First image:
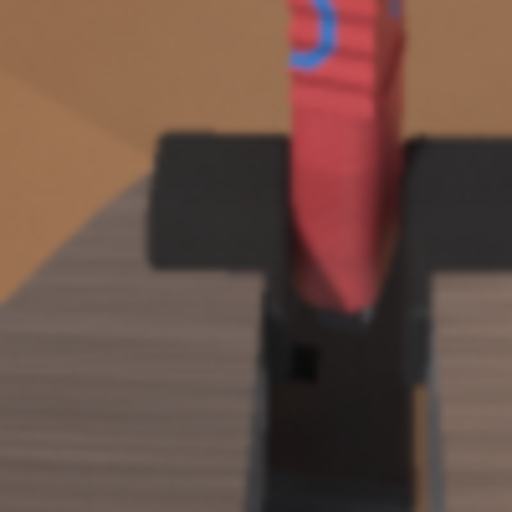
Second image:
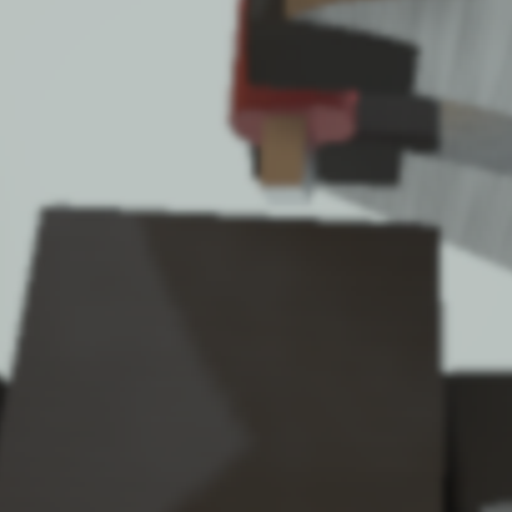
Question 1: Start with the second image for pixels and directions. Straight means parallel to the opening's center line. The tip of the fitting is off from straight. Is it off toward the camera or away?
away
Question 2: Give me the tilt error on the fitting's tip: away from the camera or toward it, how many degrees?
Away from the camera, 12°
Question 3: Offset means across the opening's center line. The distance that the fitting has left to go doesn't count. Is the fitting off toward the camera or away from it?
away
